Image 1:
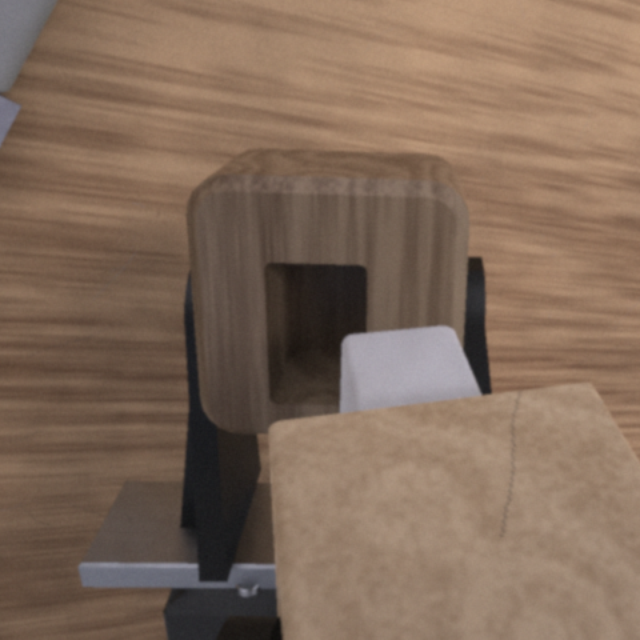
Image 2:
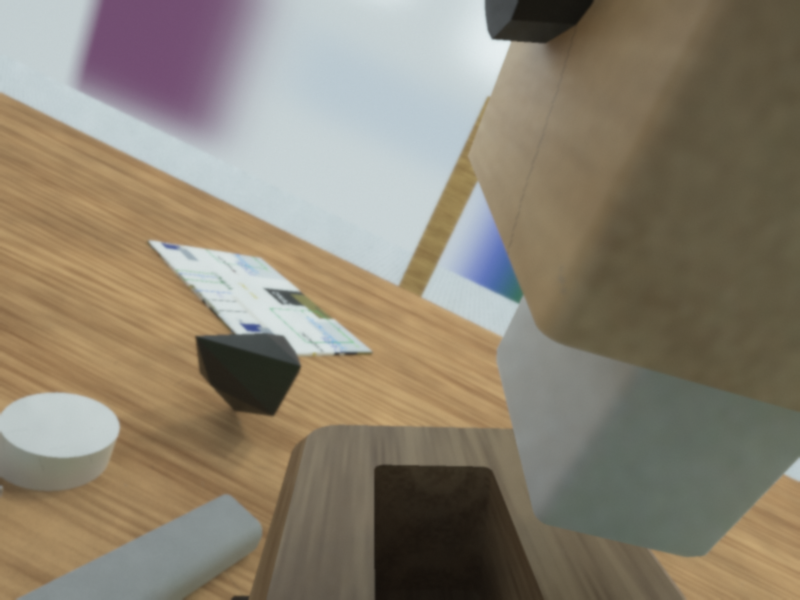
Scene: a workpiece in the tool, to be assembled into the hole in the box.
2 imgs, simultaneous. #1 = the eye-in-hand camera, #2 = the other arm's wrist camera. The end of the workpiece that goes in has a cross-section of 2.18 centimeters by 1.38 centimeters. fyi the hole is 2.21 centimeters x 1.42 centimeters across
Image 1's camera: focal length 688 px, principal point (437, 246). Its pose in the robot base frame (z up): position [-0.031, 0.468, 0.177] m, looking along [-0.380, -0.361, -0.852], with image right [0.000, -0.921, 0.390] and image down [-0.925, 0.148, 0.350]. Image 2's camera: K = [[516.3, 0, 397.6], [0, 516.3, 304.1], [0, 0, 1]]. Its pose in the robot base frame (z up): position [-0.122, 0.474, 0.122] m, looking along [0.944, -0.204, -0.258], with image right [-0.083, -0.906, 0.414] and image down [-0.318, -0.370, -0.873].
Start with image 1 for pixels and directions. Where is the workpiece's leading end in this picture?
(392, 391)

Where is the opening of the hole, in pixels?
(316, 336)

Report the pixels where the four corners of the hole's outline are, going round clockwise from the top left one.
(263, 262), (367, 265), (366, 405), (269, 404)

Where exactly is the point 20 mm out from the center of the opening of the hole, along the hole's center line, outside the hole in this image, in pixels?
(292, 412)

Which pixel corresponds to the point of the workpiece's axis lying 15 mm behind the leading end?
(419, 487)

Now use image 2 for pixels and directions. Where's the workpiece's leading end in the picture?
(578, 440)

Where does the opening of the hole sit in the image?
(445, 526)

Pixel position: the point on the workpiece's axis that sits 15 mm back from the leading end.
(667, 305)

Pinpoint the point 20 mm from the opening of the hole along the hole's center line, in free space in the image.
(461, 335)

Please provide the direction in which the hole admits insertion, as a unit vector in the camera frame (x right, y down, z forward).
[-0.05, 0.97, 0.25]

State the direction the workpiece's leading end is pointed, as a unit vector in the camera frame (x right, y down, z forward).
[-0.30, 0.83, 0.47]

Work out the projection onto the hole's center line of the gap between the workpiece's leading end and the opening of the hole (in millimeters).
10.9 mm

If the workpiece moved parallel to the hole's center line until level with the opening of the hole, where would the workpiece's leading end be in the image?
(562, 542)

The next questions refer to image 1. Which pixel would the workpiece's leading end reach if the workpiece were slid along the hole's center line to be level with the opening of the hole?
(395, 352)

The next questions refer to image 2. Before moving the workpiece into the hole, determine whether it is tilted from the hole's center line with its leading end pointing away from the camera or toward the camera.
away

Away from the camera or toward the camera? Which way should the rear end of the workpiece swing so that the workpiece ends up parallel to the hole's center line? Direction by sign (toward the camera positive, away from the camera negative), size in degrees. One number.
-11

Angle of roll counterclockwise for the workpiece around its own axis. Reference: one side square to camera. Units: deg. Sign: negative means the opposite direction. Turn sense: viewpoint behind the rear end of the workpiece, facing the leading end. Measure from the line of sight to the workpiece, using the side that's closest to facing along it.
35

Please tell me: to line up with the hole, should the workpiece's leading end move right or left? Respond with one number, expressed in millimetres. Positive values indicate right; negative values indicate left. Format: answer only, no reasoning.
-11.3

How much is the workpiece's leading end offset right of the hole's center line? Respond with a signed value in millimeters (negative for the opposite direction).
11.3

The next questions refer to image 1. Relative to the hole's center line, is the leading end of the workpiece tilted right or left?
left

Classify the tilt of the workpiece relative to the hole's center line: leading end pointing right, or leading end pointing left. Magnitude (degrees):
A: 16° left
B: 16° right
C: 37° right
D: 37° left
A

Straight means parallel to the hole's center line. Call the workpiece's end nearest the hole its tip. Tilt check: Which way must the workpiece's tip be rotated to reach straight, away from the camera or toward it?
The tip must be rotated 13° away from the camera.

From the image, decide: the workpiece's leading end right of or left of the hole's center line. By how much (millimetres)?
right, 11.4 mm

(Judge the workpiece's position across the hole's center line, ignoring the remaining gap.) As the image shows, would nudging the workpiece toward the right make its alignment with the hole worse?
Yes
